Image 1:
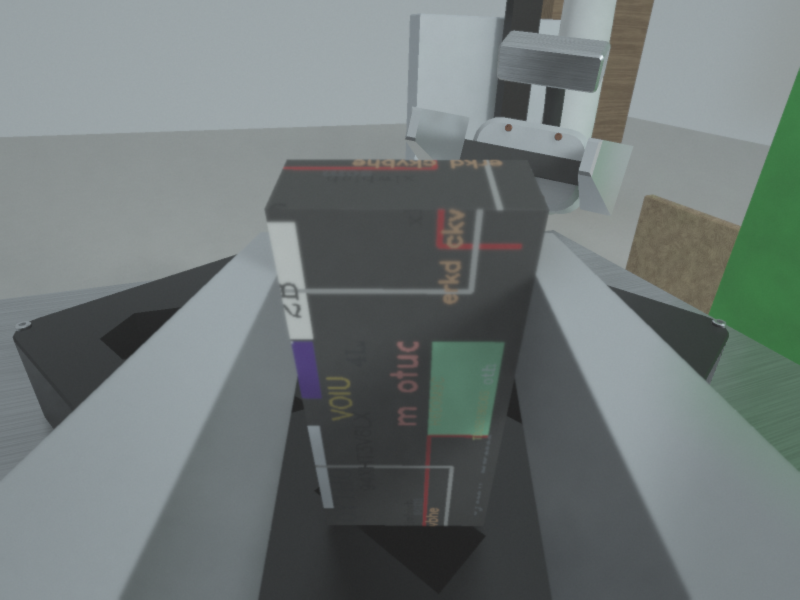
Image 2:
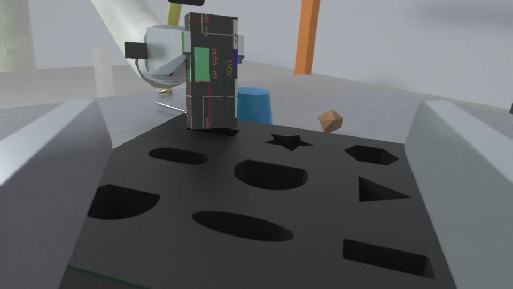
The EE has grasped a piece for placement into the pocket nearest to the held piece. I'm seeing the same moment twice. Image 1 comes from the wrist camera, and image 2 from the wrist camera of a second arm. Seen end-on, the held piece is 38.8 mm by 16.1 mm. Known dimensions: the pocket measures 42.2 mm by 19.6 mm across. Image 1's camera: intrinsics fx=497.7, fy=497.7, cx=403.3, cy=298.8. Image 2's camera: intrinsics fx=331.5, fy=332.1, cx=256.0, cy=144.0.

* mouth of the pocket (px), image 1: [396, 512]
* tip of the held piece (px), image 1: [405, 495]
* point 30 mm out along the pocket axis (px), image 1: [399, 424]
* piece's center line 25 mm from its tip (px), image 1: [405, 437]
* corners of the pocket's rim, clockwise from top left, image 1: [313, 490], [364, 451], [486, 535], [438, 594]
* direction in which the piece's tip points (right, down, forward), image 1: [0.00, 0.77, 0.63]
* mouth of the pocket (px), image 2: [213, 129]
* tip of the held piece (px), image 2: [212, 127]
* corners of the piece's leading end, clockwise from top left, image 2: [187, 127], [230, 125], [237, 127], [192, 129]
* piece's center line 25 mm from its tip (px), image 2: [212, 97]
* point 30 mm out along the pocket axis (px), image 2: [214, 95]
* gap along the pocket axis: 3.3 mm
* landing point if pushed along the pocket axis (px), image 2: [212, 130]
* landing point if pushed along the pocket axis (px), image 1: [405, 503]

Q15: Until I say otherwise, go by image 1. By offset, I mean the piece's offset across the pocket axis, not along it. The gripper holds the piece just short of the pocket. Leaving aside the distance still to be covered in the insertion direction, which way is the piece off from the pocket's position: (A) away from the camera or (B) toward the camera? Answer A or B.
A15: A

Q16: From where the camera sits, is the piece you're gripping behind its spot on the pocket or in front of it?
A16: Behind

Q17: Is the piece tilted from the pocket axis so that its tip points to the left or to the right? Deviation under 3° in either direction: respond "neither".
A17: neither

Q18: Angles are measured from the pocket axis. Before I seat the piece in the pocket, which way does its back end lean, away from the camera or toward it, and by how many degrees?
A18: Toward the camera, by 11 degrees.

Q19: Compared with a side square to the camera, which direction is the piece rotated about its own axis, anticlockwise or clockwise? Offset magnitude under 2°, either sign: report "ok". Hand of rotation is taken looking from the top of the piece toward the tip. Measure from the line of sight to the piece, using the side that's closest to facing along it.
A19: ok

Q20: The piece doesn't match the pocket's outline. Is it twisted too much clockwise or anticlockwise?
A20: anticlockwise

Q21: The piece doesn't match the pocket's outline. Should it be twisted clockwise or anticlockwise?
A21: clockwise
